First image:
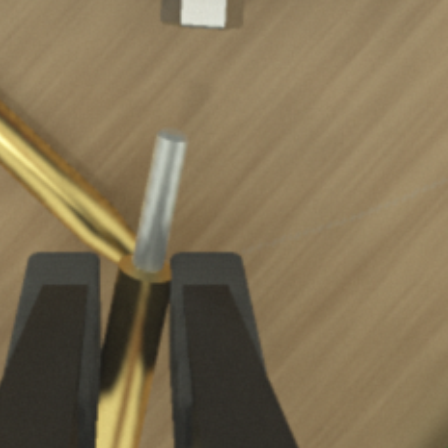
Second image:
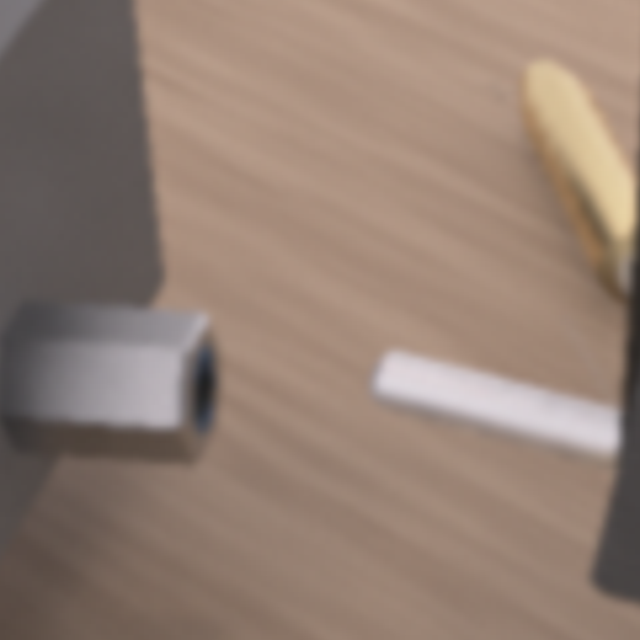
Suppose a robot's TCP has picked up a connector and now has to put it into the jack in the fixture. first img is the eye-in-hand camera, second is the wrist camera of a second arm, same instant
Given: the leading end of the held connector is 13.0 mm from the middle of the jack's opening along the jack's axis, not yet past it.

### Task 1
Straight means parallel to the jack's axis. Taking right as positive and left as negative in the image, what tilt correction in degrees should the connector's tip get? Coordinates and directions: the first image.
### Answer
-7°
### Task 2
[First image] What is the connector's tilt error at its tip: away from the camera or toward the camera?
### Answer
The tip is off by 8° toward the camera.
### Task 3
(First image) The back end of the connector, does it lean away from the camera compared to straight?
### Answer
Yes
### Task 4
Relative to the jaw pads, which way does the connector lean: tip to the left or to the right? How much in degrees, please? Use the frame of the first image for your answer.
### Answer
right, 11°
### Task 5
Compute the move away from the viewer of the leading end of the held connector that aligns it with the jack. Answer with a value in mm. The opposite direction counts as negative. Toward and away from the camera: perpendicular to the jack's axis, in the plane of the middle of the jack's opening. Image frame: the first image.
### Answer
3.5
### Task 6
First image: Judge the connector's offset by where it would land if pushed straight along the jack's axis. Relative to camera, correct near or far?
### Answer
Far
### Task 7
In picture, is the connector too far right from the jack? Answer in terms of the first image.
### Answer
No
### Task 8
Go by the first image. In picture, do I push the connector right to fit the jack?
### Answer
Yes
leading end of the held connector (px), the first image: [173, 131]
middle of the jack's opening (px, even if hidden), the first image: [201, 26]
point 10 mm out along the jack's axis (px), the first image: [196, 105]
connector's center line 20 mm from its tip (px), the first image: [143, 282]
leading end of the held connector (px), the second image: [377, 377]
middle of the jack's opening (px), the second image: [204, 389]
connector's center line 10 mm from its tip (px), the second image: [518, 415]
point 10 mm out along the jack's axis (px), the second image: [346, 399]
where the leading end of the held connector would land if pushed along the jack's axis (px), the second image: [188, 364]
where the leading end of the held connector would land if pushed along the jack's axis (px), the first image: [180, 26]
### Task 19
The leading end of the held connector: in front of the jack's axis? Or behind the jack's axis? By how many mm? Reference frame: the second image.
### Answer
in front, 4.0 mm
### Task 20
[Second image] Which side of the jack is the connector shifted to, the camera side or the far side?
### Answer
The camera side, 4.0 mm.
